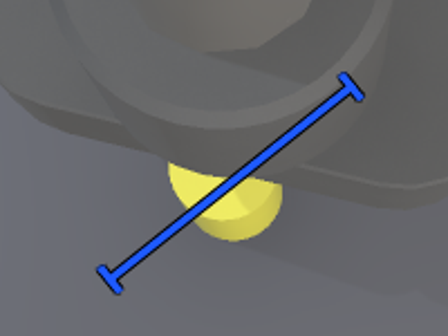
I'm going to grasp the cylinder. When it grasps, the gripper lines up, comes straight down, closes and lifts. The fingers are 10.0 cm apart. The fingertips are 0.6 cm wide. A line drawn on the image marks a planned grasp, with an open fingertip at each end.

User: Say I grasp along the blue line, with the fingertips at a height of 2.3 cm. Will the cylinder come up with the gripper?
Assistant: Yes
